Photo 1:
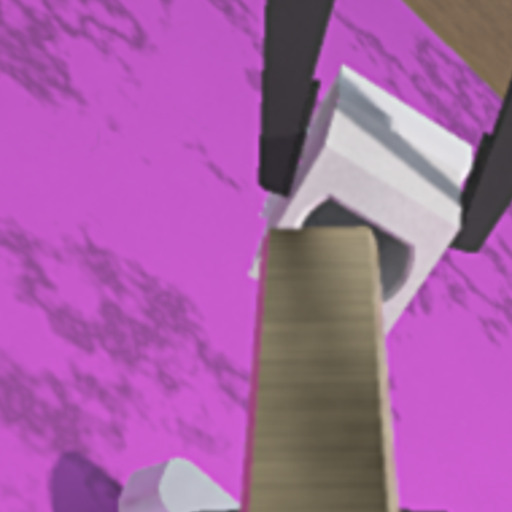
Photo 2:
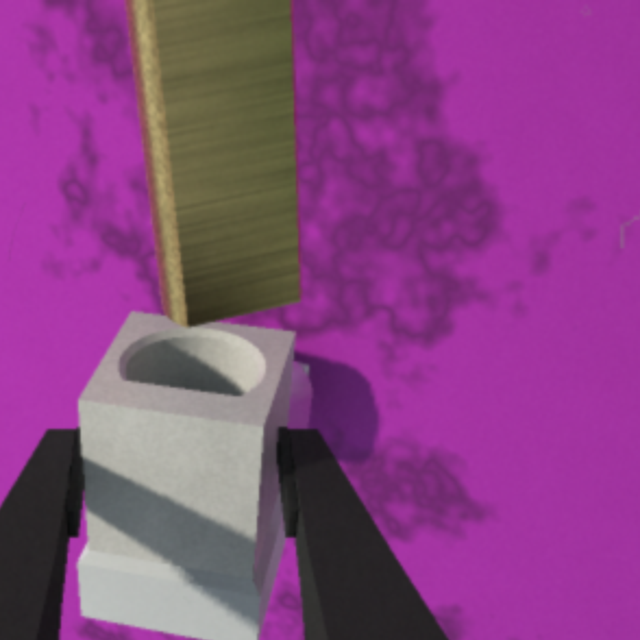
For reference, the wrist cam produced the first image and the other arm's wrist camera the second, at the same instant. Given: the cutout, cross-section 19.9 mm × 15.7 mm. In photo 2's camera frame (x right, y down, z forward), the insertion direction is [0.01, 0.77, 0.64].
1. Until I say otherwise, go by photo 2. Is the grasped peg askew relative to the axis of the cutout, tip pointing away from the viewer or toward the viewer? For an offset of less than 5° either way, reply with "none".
none

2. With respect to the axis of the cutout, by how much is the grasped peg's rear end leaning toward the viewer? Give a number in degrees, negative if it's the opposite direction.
-1.3

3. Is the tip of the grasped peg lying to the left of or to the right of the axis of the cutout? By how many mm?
5.4 mm right

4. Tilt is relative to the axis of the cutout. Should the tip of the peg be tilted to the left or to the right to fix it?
The tip should be tilted to the left.

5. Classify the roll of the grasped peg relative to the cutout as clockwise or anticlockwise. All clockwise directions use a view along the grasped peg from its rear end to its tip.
Anticlockwise

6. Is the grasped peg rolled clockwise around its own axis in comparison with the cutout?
No

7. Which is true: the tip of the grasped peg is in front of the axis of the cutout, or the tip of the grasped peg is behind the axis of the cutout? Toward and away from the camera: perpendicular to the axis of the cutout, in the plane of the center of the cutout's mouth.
In front

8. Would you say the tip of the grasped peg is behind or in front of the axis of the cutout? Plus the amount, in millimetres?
1.6 mm in front
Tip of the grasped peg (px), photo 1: (318, 259)
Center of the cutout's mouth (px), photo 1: (351, 252)
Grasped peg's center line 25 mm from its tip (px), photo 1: (318, 332)
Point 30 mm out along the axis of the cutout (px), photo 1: (337, 325)
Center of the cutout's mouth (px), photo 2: (191, 364)
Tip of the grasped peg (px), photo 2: (231, 298)
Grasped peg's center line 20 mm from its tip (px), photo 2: (220, 155)
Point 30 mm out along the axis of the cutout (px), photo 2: (194, 165)
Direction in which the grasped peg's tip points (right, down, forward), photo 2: [0.11, 0.78, 0.61]
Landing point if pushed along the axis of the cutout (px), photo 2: (228, 370)
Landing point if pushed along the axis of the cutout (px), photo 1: (325, 233)
